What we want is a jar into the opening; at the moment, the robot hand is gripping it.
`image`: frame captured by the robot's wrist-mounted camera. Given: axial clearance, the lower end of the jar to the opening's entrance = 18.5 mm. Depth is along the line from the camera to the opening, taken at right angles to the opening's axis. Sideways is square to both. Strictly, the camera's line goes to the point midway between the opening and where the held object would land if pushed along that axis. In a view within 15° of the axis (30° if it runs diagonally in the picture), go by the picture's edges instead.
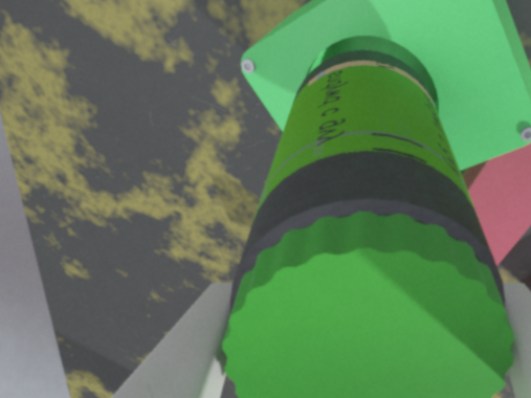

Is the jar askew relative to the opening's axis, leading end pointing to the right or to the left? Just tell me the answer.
Left

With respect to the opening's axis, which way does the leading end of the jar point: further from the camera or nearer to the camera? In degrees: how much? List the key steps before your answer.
Leading end at [363, 124]
50 mm back along its center line: [364, 178]
If it were straight, that would be at [332, 187]
The difference has a component of 20.7 px nearer to the camera
At about 2.4 px/mm, that's 20.7 / 2.4 = 8.6 mm
Its tail end leans asin(8.6 / 50) = 10° that way, so its leading end points further from the camera
=> Further, 10 degrees

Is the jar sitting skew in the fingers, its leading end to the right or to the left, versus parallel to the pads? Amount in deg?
Left, 1 degree

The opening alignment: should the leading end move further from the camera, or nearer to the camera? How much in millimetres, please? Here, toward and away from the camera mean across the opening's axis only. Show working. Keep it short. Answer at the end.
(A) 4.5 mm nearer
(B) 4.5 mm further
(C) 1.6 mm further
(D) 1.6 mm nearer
Leading end at [363, 124], opening at [369, 109]
Gap along the axis ≈ 18.5 mm
Pushed straight in, it lands at [371, 106]
Its miss has a component of 3.3 px nearer to the camera
Scale that way ≈ 2.06 px/mm
Offset = 3.3 / 2.06 = 1.6 mm
=> C

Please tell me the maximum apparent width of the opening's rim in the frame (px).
142 px

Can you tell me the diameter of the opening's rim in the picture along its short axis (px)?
129 px

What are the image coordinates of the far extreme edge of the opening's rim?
[343, 162]

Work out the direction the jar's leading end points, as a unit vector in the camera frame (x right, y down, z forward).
[-0.02, -0.58, 0.81]

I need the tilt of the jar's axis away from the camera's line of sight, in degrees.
20 degrees

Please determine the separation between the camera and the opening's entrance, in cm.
23.1 cm
